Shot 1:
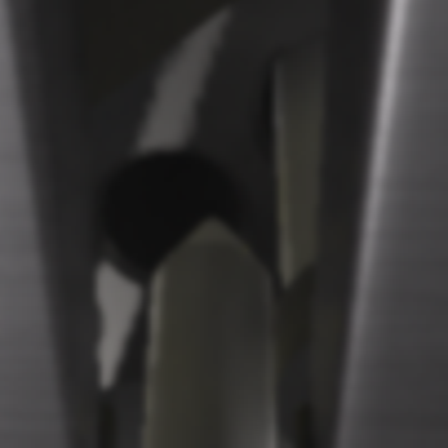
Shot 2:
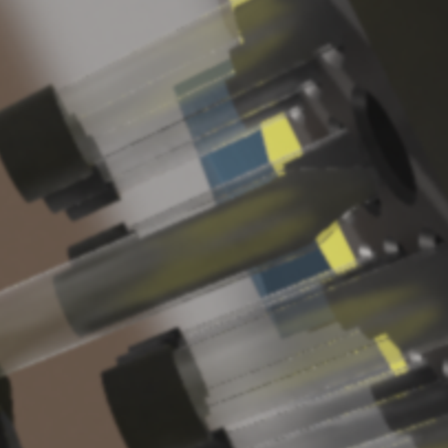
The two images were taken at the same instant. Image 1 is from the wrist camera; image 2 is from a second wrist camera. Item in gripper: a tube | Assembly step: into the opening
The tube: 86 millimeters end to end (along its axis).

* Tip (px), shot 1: [213, 232]
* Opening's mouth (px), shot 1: [172, 222]
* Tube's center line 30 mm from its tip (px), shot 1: [210, 409]
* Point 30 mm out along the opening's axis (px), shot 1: [166, 393]
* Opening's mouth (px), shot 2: [382, 145]
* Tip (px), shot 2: [377, 176]
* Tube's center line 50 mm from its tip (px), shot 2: [52, 312]
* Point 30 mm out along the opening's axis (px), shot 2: [175, 237]
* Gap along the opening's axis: 2 mm
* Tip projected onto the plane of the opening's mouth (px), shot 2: [389, 171]
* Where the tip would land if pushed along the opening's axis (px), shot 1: [213, 224]
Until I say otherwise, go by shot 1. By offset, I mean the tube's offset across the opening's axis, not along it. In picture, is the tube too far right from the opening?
Yes
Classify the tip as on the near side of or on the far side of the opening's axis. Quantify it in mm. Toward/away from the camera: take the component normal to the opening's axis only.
0 mm
